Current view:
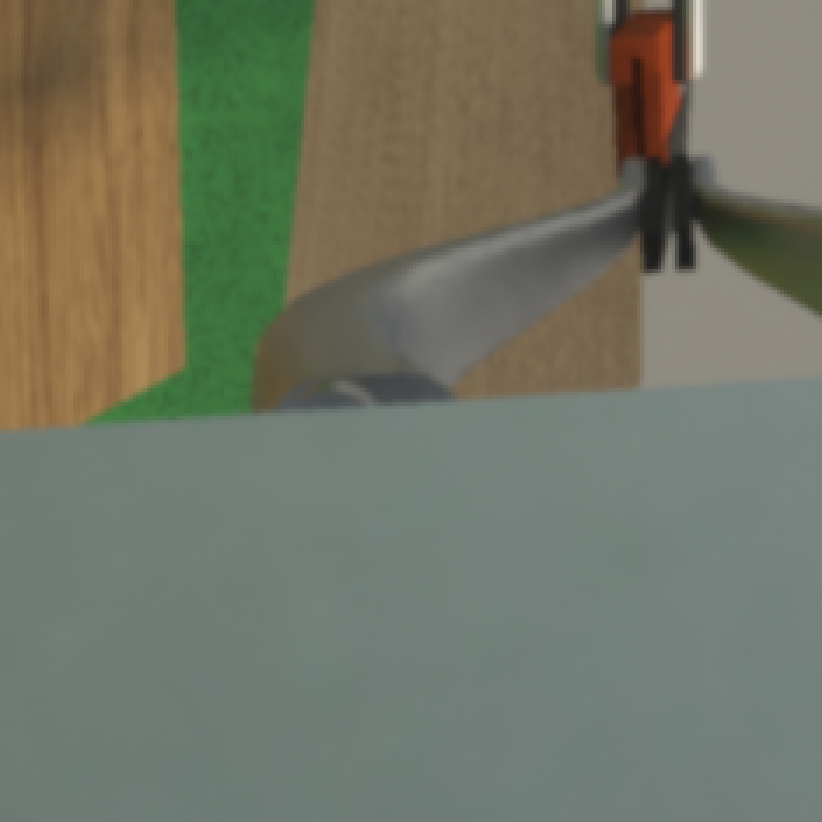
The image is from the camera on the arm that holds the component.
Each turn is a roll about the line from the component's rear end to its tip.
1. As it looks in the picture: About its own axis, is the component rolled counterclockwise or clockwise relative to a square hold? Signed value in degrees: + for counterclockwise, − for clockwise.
-6
